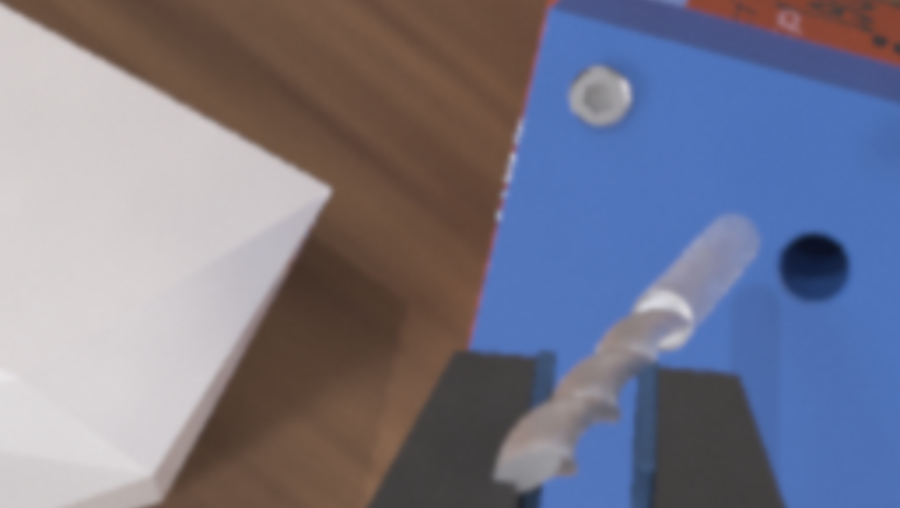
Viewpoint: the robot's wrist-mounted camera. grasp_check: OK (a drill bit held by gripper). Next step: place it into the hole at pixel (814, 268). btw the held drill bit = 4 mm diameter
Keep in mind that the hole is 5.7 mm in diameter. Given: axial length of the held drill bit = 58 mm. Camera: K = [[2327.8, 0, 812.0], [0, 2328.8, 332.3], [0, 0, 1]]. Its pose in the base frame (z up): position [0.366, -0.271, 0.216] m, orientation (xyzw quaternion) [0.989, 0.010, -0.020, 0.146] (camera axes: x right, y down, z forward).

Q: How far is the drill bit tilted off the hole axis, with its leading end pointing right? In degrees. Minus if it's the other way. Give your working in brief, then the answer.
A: Leading end at (734, 239)
50 mm back along its center line: (566, 427)
If it were straight, that would be at (665, 469)
The difference has a component of 99.2 px left
At about 18.3 px/mm, that's 99.2 / 18.3 = 5.4 mm
Its tail end leans asin(5.4 / 50) = 6° that way, so its leading end points right
=> 6

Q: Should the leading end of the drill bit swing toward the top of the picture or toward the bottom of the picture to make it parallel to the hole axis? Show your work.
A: Leading end at (734, 239)
50 mm back along its center line: (566, 427)
If it were straight, that would be at (665, 469)
The difference has a component of 38.4 px toward the top of the picture
At about 17.35 px/mm, that's 38.4 / 17.35 = 2.2 mm
Its tail end leans asin(2.2 / 50) = 3° that way, so its leading end points toward the bottom of the picture
=> Up

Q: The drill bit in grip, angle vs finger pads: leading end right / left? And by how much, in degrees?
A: Right, 12°

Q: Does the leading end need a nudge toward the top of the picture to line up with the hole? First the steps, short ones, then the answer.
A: Leading end at (734, 239), hole at (814, 268)
Gap along the axis ≈ 10.5 mm
Pushed straight in, it lands at (744, 206)
Its miss has a component of 61.7 px toward the top of the picture
Scale that way ≈ 12.19 px/mm
Offset = 61.7 / 12.19 = 5.1 mm
=> No

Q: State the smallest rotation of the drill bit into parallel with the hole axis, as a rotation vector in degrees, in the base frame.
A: [2, 6, 0]

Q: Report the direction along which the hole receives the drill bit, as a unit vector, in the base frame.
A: [0.00, 0.00, -1.00]

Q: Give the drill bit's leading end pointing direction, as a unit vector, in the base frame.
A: [0.11, -0.04, -0.99]

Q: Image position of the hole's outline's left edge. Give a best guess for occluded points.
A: (779, 268)

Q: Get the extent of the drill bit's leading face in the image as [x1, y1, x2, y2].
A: [713, 218, 755, 260]

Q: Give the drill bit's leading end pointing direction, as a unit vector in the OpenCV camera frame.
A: [0.15, -0.24, 0.96]

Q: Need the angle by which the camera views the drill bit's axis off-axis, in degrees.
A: 16°
